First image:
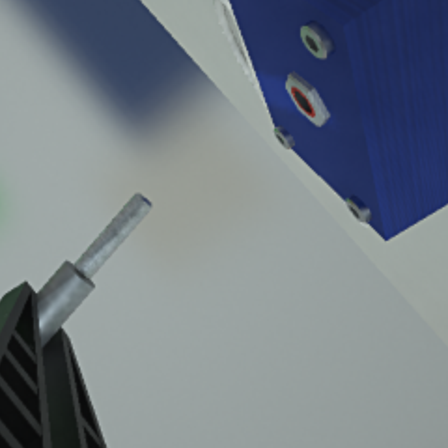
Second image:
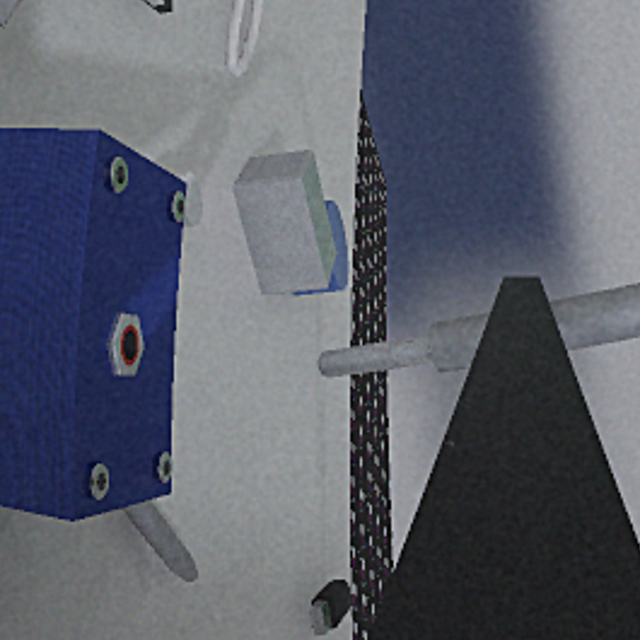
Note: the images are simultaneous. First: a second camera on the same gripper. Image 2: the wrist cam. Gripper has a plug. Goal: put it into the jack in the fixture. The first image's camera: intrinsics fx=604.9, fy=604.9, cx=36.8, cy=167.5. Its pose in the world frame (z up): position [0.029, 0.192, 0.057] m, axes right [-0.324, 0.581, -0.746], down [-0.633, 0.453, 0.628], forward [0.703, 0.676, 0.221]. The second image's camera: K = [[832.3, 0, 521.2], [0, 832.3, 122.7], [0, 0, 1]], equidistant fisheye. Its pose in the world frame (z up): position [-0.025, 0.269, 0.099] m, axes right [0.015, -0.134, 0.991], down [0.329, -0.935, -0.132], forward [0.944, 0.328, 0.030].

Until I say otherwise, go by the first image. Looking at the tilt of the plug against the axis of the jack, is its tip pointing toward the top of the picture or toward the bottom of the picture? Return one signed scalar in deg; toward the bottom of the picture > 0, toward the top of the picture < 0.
-16
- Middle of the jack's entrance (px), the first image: (302, 101)
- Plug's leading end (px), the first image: (146, 198)
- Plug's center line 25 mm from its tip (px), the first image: (55, 302)
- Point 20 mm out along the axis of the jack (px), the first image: (203, 166)
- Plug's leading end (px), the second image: (322, 365)
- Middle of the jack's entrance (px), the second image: (129, 345)
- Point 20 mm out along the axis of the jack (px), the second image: (248, 355)
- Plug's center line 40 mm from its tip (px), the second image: (593, 319)
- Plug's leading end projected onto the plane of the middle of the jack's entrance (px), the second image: (130, 350)
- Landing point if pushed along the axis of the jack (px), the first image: (300, 97)
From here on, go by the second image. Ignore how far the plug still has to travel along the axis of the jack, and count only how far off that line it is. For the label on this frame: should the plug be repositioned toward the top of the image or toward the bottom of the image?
Top
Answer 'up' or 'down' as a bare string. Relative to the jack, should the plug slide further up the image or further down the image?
up
